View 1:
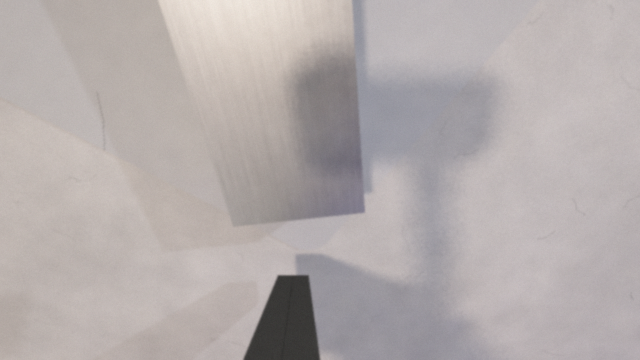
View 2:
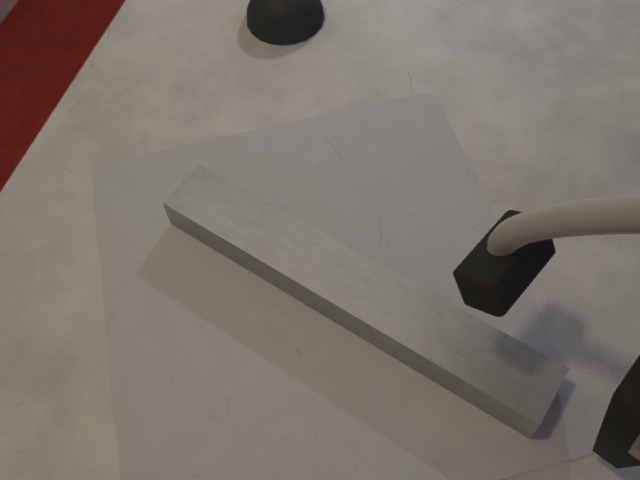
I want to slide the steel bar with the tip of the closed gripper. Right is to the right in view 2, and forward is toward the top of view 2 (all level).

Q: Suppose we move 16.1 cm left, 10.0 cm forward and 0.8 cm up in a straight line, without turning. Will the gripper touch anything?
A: Yes.
